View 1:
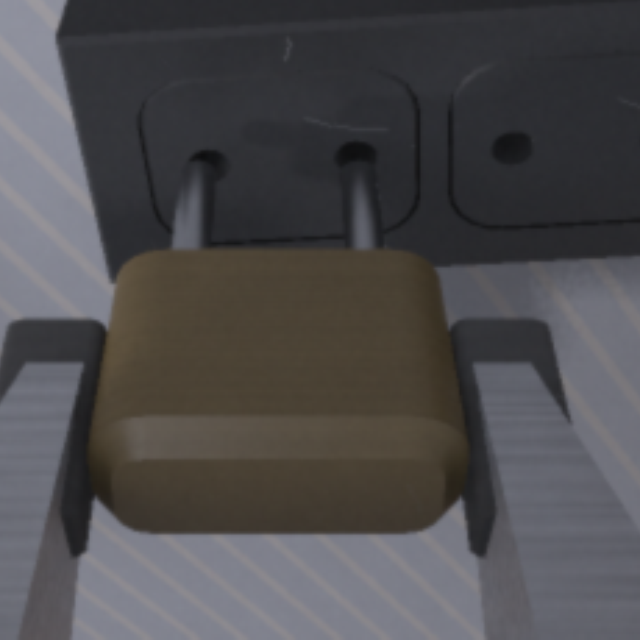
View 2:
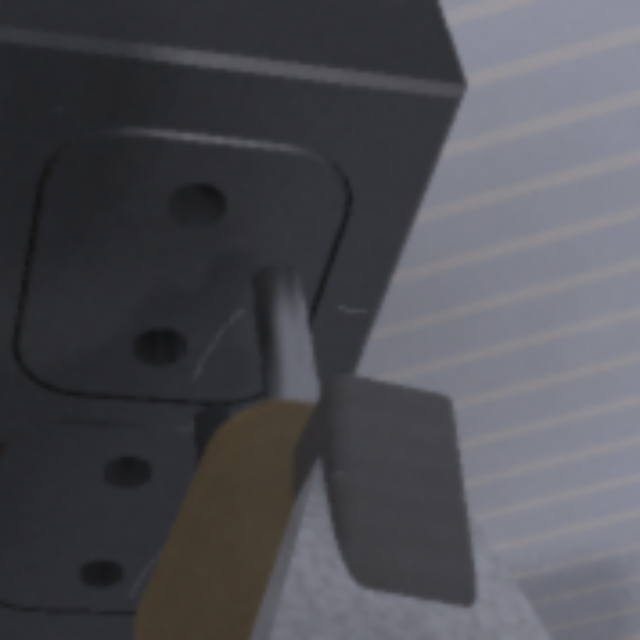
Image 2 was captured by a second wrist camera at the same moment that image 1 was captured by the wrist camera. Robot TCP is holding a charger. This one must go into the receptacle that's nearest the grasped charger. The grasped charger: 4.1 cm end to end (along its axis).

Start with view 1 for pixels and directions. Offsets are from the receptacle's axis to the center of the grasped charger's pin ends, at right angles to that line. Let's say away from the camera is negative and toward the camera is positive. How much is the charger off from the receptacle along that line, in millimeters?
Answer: +6 mm

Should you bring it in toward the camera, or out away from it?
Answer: Out away from it

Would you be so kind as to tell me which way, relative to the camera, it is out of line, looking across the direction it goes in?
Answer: Toward the camera

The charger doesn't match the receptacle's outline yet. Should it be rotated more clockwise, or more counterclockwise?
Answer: It should be rotated more counterclockwise.
